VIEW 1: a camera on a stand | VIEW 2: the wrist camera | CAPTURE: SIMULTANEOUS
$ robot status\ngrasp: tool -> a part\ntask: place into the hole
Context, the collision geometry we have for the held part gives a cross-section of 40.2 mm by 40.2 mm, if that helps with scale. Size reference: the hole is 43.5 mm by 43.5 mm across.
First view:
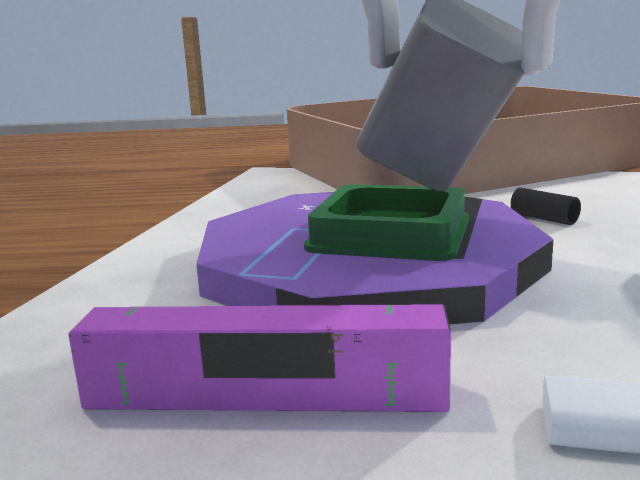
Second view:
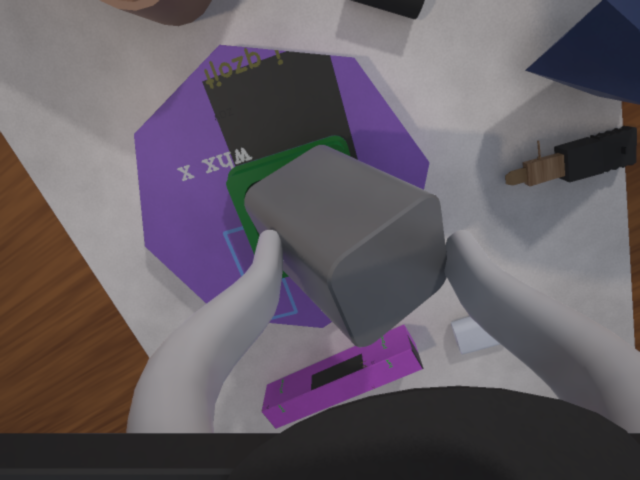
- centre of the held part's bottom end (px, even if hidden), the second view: (301, 207)
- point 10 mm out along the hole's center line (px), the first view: (389, 177)
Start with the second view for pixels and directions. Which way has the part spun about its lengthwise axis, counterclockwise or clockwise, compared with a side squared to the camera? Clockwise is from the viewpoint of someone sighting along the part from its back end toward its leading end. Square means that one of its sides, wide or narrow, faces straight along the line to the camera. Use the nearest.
clockwise
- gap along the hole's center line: 19.6 mm
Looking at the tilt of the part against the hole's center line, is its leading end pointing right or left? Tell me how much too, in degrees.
left, 34°
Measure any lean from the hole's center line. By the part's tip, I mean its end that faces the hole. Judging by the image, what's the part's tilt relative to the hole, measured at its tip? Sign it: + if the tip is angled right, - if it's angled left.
-34°
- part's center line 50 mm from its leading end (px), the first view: (469, 40)
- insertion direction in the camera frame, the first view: [0.04, 0.95, 0.31]
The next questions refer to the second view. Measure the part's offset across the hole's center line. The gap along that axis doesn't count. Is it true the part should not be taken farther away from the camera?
No
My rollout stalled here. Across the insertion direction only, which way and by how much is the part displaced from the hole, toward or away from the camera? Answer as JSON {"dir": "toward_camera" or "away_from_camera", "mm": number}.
{"dir": "toward_camera", "mm": 11.4}
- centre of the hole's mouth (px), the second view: (300, 217)
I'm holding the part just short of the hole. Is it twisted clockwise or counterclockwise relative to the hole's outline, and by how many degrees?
Counterclockwise, 6 degrees.
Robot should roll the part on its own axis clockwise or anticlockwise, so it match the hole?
clockwise
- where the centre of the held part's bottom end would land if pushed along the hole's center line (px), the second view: (304, 194)
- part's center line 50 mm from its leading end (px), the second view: (385, 268)
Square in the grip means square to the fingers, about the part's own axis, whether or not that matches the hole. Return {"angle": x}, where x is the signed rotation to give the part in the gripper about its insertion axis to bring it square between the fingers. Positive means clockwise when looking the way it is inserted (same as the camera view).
{"angle": 21}
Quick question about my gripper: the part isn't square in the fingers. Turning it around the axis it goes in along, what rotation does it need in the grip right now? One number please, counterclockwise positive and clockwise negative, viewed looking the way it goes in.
-21°
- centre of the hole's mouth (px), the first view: (390, 201)
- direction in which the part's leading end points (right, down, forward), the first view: [-0.35, 0.67, 0.65]
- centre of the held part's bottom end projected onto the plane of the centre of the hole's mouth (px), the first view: (407, 195)
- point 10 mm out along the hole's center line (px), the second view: (298, 225)
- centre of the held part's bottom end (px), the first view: (407, 148)
